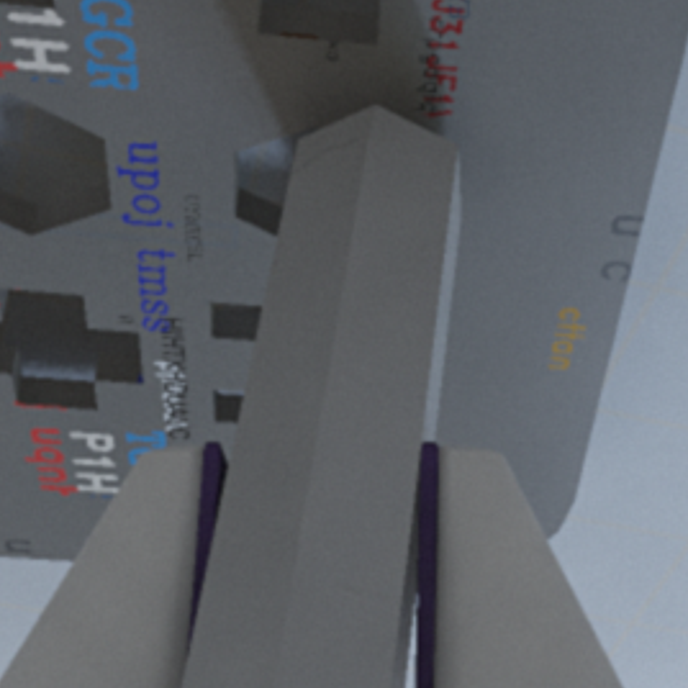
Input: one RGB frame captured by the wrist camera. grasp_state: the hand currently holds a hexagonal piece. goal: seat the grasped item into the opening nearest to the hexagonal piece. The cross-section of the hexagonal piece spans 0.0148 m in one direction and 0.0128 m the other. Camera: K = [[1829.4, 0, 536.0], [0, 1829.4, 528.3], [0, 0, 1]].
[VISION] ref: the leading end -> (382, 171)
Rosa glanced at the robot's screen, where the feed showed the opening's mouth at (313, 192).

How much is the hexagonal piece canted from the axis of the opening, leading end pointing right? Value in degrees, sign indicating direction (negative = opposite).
4
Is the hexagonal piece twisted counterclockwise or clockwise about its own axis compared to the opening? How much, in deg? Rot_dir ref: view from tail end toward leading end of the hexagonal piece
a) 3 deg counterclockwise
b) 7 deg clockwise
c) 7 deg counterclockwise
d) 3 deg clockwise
c
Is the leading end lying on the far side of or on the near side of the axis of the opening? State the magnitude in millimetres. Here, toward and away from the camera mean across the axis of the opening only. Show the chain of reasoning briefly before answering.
Leading end at (382, 171), opening at (313, 192)
Gap along the axis ≈ 1.8 mm
Pushed straight in, it lands at (383, 155)
Its miss has a component of 44.0 px to the near side
Scale that way ≈ 8.62 px/mm
Offset = 44.0 / 8.62 = 5.1 mm
=> 5.1 mm to the near side
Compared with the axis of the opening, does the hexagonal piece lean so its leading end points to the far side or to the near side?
far side
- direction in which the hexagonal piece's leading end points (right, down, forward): [0.05, -0.77, 0.64]
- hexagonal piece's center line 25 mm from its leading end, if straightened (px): (366, 415)
